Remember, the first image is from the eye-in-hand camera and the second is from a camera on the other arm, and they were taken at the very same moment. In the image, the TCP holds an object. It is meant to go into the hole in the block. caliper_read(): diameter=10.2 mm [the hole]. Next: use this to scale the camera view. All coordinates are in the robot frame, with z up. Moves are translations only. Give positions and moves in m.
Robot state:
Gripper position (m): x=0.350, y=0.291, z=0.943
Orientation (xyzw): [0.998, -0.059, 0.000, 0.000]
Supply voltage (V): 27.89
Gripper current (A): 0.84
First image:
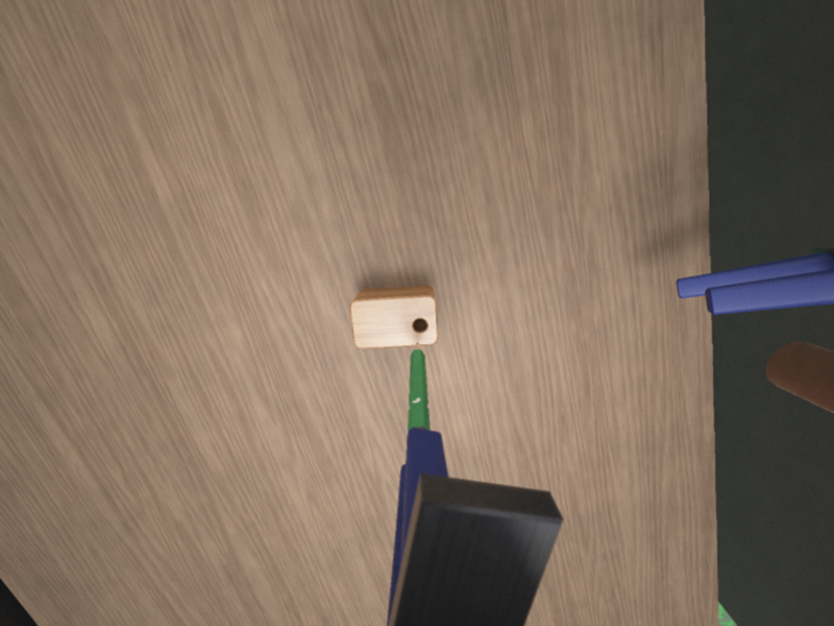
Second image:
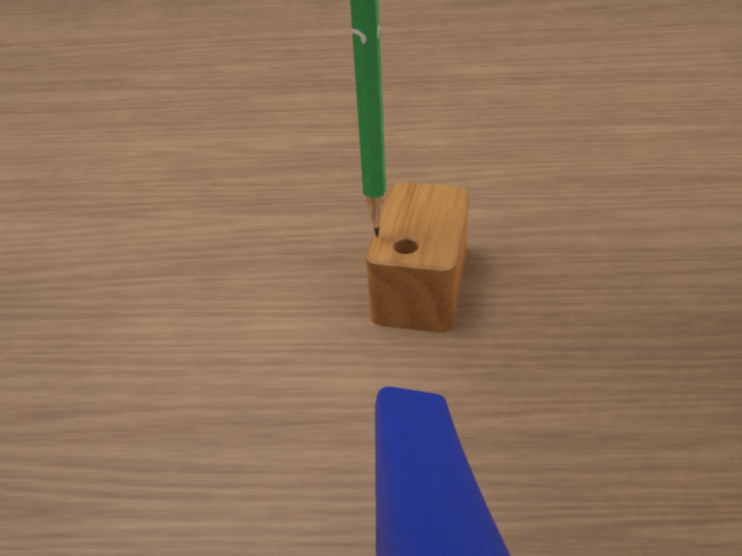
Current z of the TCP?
0.943

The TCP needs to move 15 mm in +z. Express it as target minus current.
x=0.000, y=0.000, z=0.015
